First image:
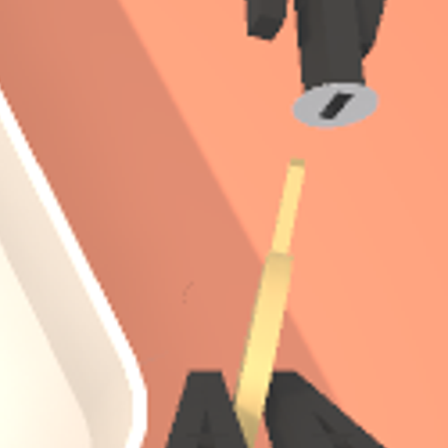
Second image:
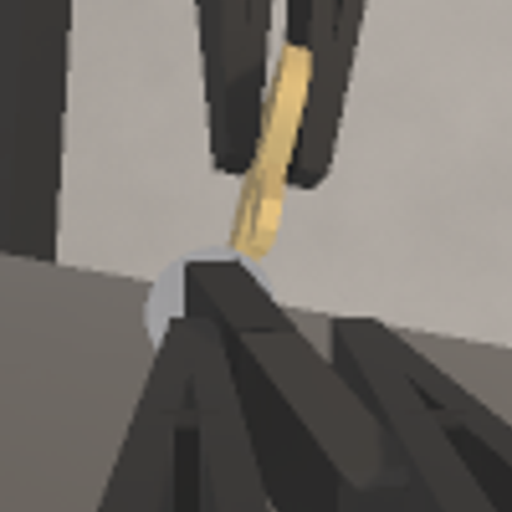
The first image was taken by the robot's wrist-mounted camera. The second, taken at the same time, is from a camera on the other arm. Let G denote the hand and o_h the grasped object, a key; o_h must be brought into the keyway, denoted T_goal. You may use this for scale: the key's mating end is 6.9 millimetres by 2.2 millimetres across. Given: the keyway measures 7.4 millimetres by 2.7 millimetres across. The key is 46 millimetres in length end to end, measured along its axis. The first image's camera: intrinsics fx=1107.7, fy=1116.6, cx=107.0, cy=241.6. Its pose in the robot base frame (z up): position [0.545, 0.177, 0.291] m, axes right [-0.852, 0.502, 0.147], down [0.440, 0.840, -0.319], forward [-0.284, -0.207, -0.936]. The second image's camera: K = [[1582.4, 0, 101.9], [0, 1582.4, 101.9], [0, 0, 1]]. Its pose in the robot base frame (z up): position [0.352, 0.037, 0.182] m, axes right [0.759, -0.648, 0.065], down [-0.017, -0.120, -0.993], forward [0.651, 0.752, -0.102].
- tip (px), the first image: [297, 162]
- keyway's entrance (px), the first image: [335, 106]
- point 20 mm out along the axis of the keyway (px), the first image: [349, 227]
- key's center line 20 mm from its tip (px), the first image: [271, 285]
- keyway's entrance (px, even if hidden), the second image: [211, 310]
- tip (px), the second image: [264, 237]
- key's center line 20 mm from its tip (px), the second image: [266, 185]
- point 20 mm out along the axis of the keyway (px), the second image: [167, 250]
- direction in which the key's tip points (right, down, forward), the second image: [-0.11, 0.22, -0.97]
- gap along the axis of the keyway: 12.1 mm
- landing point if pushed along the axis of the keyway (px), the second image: [297, 273]
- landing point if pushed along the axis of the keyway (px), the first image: [290, 88]
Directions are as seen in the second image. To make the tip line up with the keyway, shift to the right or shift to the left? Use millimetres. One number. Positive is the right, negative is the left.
-8.6
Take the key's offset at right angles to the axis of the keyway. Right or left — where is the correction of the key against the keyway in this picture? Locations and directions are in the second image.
Left
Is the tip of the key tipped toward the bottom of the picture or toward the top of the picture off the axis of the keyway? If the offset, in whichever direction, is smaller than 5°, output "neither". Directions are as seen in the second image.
neither
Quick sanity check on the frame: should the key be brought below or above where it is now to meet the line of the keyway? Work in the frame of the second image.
Below
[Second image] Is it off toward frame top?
Yes
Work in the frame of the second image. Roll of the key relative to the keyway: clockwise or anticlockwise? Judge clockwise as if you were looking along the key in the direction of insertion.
anticlockwise
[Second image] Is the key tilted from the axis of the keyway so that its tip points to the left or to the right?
left
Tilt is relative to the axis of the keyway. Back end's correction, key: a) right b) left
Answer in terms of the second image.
b
